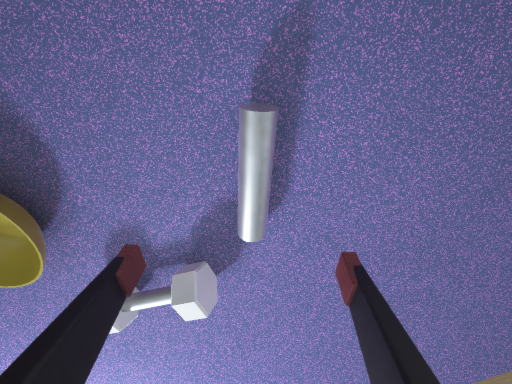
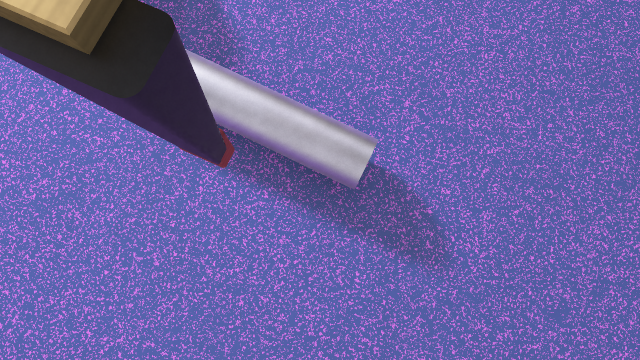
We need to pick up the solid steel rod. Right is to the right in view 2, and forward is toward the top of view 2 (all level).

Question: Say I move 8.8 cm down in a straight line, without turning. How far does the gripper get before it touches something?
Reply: All the way
